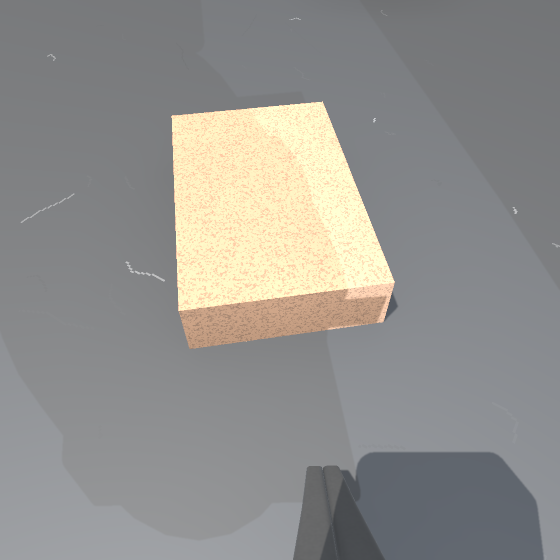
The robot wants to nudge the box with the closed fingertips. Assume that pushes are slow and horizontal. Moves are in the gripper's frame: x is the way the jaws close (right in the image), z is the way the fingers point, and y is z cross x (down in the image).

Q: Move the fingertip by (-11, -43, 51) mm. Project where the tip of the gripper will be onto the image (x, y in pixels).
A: (272, 271)

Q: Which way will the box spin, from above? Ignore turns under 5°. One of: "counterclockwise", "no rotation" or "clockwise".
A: no rotation

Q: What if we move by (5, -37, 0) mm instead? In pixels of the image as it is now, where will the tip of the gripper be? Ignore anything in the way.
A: (346, 331)

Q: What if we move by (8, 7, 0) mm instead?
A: (355, 508)
